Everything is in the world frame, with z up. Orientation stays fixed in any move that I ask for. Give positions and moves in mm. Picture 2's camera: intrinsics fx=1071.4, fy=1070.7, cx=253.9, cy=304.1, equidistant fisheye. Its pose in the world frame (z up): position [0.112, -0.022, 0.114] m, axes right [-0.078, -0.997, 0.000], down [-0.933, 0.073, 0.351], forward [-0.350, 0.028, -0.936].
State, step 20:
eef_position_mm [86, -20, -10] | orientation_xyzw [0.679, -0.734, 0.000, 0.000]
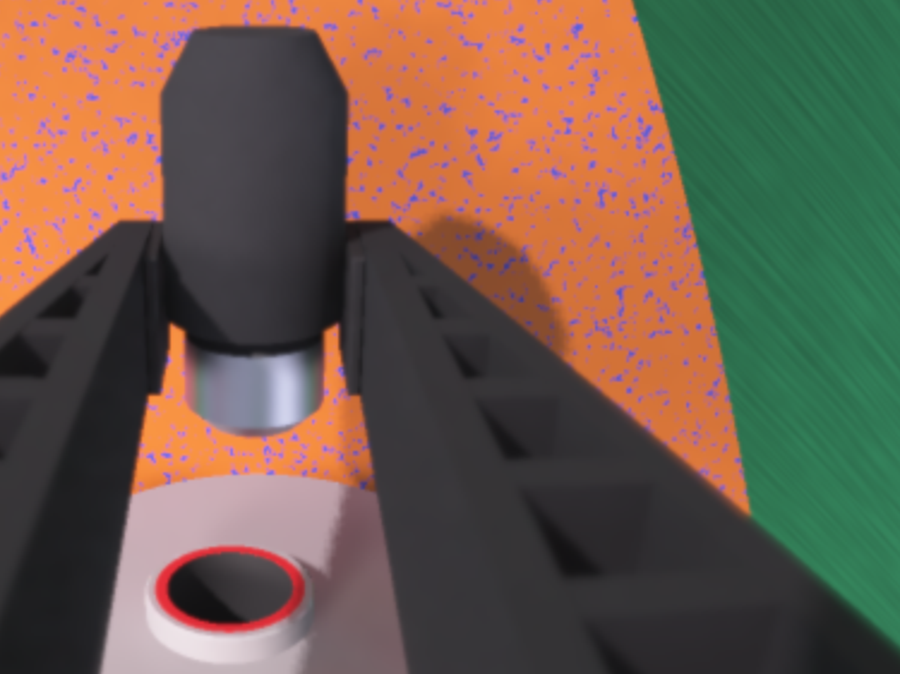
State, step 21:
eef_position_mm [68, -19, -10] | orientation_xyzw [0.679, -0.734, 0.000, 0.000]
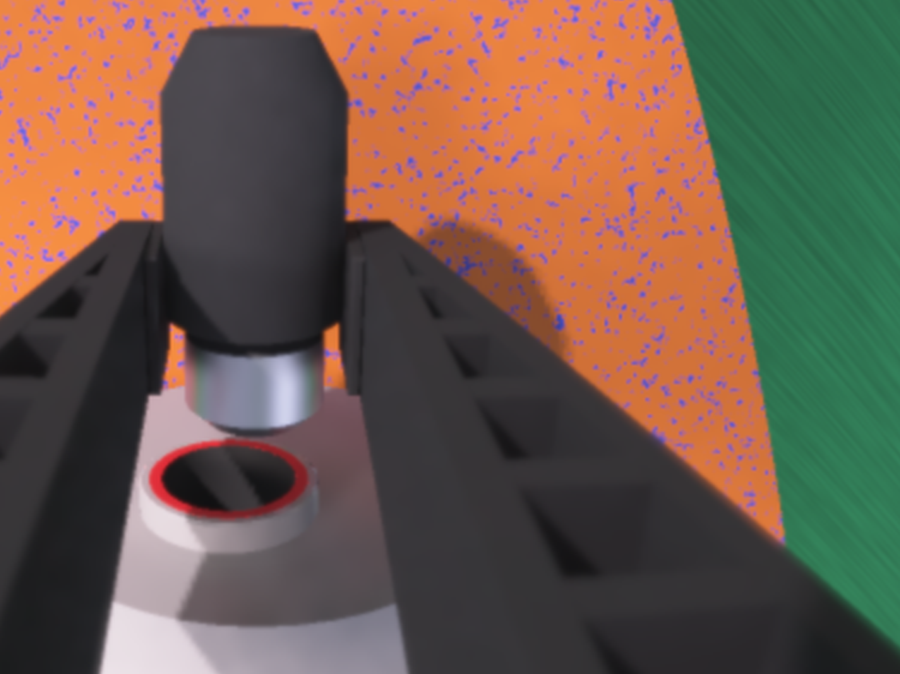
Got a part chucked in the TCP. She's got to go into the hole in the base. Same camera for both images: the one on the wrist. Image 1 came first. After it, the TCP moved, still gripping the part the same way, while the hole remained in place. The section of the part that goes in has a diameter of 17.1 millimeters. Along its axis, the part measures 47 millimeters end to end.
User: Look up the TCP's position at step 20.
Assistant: [86, -20, -10]
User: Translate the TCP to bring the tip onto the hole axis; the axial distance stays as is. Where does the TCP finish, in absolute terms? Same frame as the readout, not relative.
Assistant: [68, -16, -11]
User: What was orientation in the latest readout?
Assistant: [0.679, -0.734, 0.000, 0.000]
